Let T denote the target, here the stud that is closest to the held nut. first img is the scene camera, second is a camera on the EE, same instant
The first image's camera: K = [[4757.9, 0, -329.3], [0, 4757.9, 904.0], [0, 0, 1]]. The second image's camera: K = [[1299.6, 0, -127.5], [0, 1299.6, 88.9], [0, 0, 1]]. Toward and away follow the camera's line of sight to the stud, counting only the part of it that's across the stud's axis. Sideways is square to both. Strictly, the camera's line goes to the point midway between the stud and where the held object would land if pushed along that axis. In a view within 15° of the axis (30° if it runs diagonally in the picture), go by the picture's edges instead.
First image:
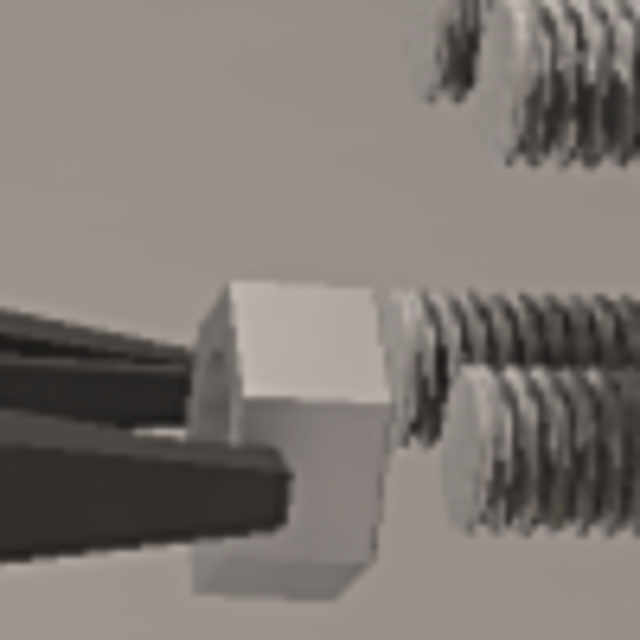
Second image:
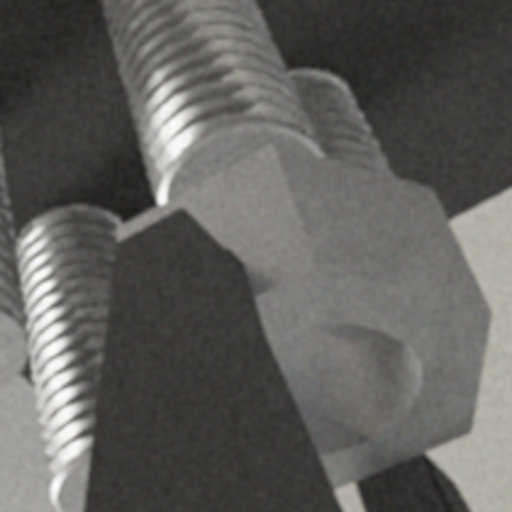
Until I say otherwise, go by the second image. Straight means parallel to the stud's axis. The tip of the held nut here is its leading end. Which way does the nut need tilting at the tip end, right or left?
Left

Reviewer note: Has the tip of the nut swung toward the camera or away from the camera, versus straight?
The tip has swung 2° toward the camera.

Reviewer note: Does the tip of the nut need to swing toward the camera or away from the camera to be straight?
The tip needs to swing 2° away from the camera.

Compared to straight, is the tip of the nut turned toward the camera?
Yes
